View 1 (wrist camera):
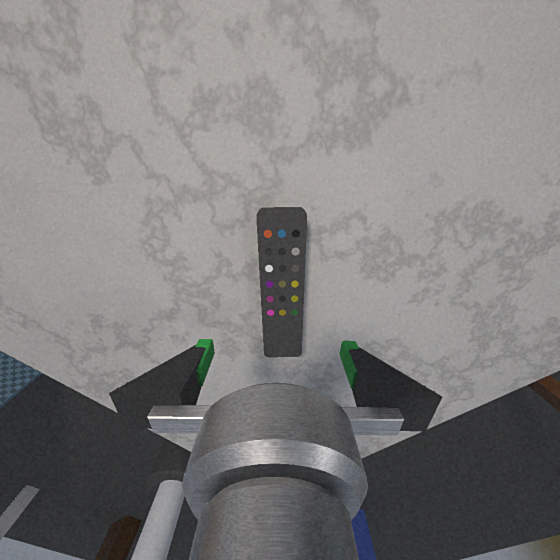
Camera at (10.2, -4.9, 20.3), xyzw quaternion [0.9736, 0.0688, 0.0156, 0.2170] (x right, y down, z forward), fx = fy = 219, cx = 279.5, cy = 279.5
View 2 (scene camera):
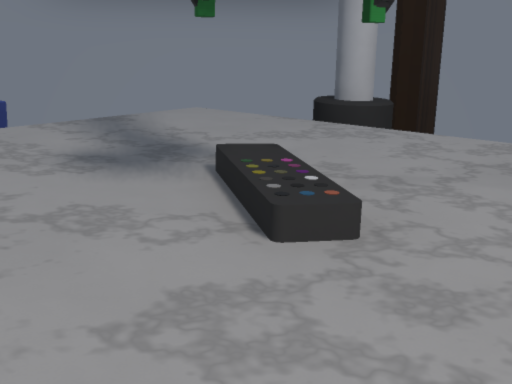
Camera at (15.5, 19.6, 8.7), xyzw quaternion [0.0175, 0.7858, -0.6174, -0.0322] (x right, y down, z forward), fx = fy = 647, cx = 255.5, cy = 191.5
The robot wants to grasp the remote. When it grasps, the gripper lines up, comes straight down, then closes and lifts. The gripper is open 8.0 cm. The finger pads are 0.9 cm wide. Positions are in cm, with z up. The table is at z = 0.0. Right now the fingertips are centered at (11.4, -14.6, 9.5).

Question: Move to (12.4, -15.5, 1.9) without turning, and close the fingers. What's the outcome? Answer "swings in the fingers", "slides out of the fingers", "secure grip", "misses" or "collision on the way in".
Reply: misses

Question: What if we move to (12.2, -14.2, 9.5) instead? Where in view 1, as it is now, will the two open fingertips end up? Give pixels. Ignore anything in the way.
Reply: (226, 343) and (353, 344)

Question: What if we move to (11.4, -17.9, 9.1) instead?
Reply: (215, 377) and (326, 378)

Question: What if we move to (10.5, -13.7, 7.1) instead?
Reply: (210, 311) and (322, 313)
